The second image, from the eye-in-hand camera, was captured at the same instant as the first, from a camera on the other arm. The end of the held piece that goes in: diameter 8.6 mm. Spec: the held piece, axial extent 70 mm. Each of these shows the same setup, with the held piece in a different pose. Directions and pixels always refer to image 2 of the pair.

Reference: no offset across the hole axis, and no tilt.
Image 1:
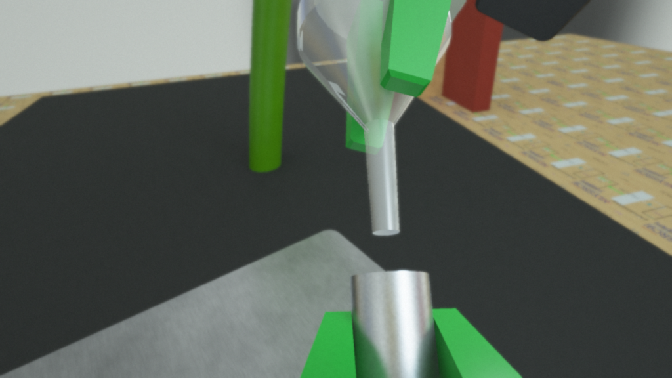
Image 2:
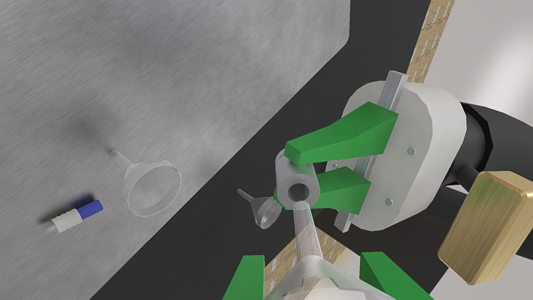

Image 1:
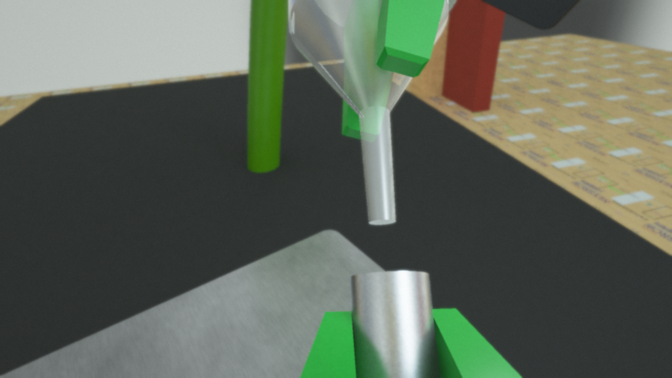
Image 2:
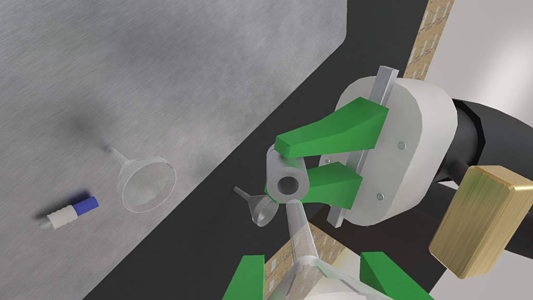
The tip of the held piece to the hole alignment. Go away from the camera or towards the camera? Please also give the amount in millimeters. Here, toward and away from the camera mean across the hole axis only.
2 mm towards
